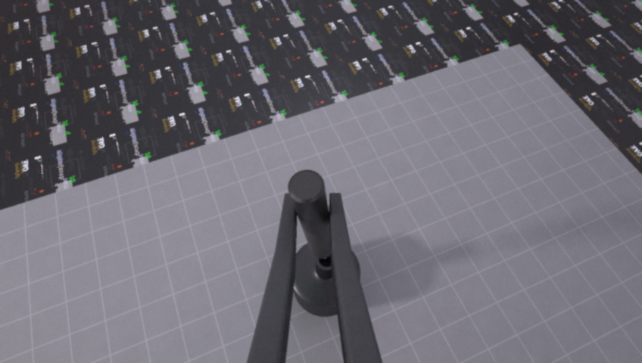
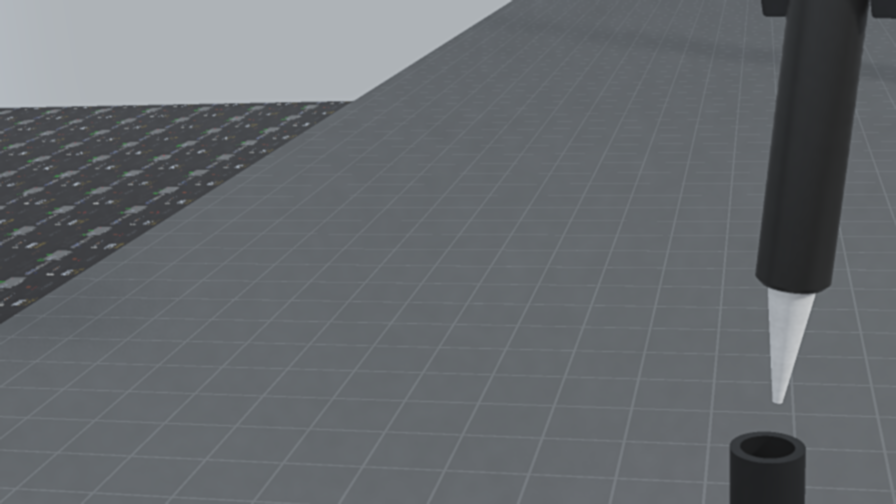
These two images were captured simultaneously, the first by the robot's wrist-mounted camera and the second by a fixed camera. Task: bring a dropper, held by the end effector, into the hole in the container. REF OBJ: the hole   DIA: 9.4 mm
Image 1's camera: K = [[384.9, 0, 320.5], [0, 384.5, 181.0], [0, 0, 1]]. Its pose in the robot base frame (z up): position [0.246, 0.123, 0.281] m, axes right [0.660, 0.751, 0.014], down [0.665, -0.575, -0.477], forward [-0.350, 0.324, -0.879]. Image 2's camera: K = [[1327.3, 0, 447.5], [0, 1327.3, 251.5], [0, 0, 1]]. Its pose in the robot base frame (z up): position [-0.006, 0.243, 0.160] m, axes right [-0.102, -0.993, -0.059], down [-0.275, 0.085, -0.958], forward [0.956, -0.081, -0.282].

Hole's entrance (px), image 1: [326, 259]
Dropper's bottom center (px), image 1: [324, 256]
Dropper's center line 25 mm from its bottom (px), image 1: [321, 245]
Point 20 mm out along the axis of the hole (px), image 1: [327, 248]
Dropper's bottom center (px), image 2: [777, 401]
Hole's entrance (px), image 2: [767, 446]
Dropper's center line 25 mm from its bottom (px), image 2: [795, 262]
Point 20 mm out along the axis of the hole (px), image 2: [768, 338]
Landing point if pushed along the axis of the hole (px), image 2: [776, 446]
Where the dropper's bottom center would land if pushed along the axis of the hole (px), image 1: [324, 261]

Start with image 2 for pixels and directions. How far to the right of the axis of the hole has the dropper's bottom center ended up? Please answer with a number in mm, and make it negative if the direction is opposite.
+2

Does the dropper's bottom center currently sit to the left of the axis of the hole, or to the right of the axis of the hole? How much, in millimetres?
2 mm right

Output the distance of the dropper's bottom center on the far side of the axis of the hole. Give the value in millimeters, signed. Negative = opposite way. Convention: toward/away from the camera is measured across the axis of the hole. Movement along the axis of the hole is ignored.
+1

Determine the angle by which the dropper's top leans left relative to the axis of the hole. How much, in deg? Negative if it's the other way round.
-6.0

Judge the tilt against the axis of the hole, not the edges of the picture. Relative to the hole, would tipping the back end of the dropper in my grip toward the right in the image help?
No

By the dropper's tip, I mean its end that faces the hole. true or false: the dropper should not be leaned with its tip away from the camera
false

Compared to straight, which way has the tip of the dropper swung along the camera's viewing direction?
Toward the camera

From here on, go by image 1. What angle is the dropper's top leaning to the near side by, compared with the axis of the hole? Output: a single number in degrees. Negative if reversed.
+4.1

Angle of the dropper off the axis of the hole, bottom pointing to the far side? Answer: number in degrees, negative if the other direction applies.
+4.1
